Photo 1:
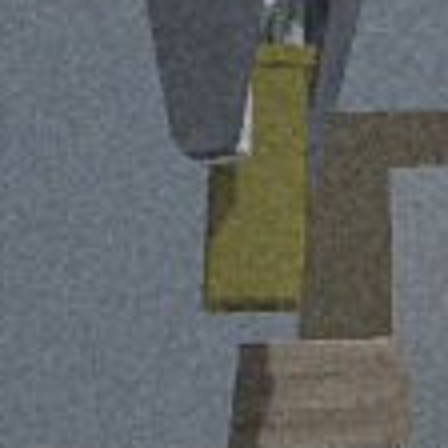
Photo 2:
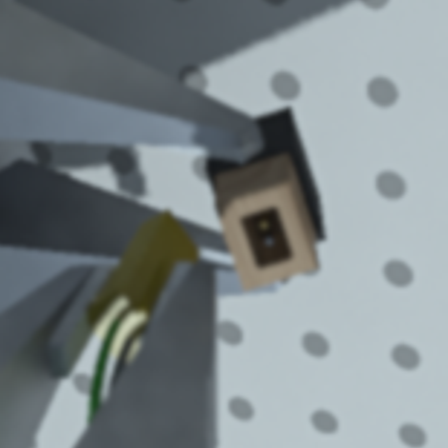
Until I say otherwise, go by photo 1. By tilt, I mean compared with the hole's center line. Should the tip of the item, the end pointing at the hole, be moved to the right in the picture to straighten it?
No
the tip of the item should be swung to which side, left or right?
left
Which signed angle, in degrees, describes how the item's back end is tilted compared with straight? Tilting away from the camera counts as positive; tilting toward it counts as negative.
-9°
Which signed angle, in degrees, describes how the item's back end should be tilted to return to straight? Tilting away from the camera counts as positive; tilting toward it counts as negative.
+9°
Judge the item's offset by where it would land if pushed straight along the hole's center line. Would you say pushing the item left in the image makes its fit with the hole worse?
Yes
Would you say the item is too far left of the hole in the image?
Yes
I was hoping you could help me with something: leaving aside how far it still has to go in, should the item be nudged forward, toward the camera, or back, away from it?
back
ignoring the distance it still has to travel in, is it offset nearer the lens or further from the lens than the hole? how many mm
nearer the lens, 12 mm
